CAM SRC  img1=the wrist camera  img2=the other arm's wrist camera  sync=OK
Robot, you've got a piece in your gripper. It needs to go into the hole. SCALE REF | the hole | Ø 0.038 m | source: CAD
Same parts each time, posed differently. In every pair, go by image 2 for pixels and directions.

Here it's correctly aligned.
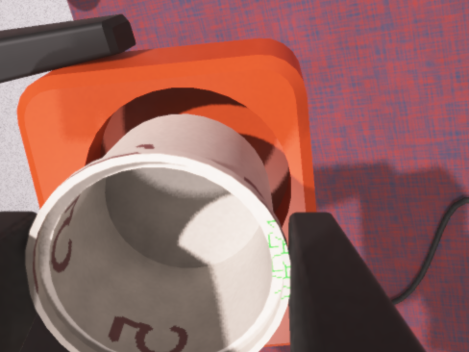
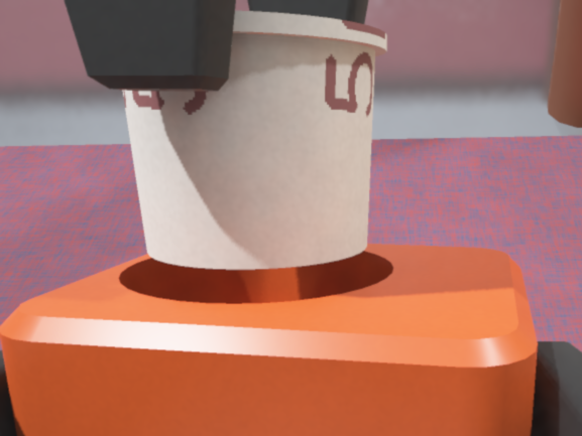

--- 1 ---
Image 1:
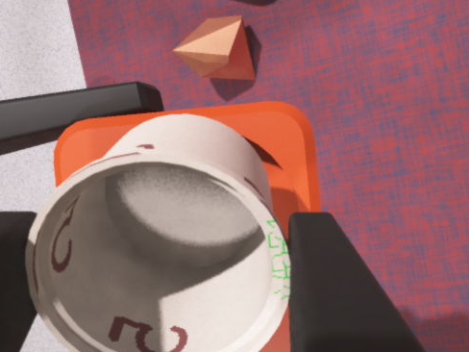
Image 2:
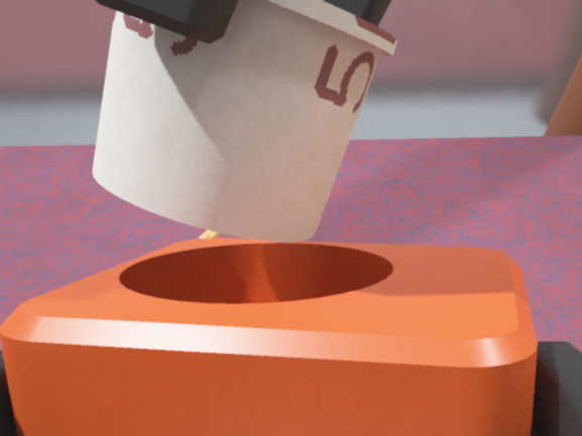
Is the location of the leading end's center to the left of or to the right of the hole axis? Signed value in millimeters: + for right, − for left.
-6.4
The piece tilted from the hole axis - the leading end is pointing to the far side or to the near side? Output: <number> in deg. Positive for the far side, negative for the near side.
7
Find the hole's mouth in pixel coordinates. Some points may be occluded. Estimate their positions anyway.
[262, 267]
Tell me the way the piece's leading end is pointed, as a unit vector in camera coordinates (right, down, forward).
[-0.33, 0.90, 0.29]

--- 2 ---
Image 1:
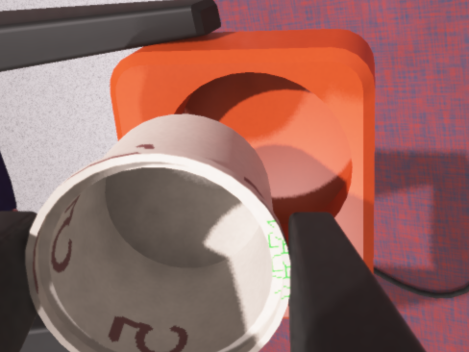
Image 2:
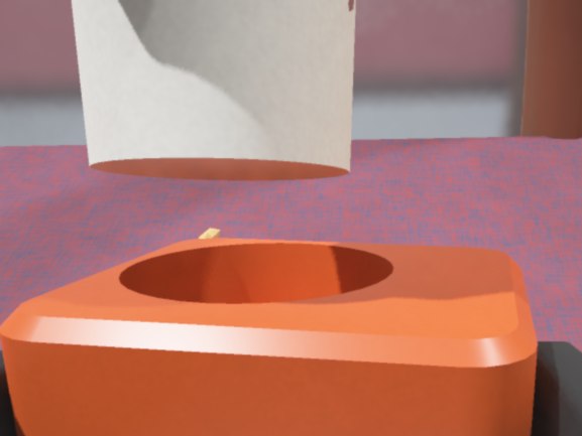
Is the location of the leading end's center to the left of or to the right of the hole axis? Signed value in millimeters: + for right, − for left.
-3.9
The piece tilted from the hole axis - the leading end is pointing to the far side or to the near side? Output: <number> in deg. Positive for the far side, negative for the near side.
-9
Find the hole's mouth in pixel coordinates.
[262, 267]
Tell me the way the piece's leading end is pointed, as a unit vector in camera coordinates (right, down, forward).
[0.00, 0.99, 0.11]

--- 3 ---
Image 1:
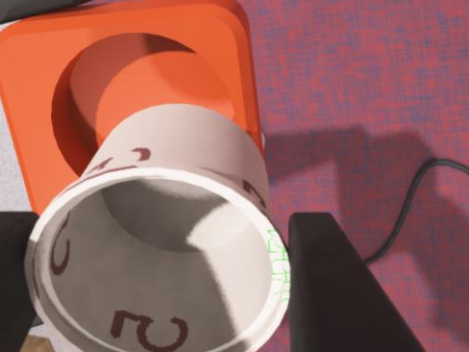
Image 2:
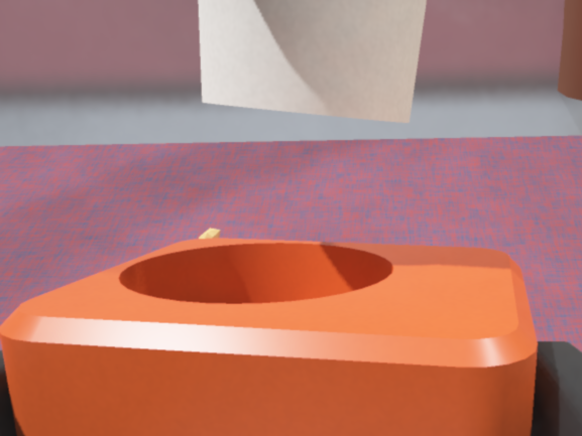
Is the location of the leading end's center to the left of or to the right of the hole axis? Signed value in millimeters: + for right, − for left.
7.5
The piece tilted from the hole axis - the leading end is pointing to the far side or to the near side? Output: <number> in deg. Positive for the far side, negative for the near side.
1
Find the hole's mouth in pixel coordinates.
[262, 267]
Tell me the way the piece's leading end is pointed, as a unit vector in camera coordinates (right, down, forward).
[-0.10, 0.96, 0.28]
